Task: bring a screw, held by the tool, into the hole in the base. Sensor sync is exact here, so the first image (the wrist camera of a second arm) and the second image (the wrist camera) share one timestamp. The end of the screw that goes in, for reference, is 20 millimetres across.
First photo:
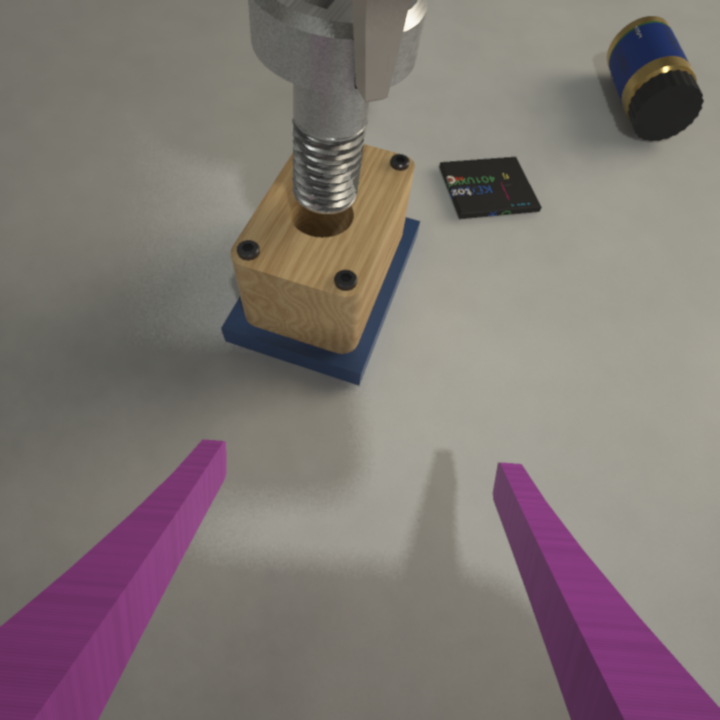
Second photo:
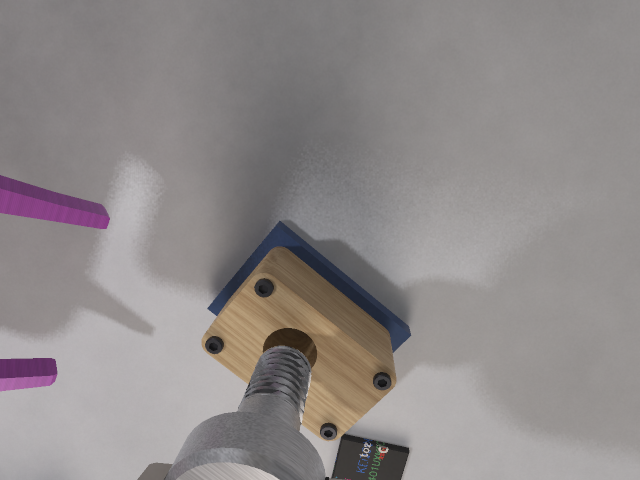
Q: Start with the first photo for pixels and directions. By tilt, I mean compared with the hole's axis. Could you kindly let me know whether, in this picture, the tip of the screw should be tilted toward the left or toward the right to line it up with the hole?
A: The tip should be tilted toward the right.
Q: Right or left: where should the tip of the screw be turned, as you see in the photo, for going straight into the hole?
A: right
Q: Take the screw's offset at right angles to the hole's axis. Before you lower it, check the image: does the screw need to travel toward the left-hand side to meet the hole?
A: Yes
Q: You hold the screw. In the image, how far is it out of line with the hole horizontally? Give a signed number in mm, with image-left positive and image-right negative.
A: -1.0 mm
